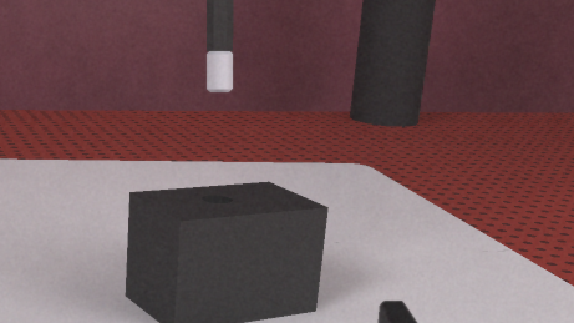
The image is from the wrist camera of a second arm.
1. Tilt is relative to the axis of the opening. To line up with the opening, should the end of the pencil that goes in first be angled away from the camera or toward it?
away
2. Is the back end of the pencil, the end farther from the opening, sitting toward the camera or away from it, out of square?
Away from it
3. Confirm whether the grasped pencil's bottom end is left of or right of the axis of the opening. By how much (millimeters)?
2.0 mm left
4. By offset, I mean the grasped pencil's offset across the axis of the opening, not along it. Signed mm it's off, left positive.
2.0 mm
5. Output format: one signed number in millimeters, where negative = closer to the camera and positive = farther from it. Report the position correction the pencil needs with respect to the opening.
-3.3
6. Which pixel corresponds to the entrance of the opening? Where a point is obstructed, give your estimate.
(217, 199)
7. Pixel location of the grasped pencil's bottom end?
(219, 91)
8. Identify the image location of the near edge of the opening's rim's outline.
(216, 203)
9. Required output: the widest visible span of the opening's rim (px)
31
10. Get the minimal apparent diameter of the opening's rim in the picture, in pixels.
8
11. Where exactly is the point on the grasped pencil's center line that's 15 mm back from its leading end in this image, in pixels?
(219, 46)
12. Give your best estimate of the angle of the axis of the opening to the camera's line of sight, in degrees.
75
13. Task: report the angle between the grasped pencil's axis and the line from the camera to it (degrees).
87
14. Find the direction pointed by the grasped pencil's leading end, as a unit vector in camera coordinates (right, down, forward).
[0.00, 0.96, 0.26]
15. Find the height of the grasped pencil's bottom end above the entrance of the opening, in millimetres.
36.6
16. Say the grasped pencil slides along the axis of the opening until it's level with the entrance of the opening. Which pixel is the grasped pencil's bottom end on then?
(211, 196)
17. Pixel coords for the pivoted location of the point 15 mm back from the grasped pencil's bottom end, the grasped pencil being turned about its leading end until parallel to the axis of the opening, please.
(222, 46)
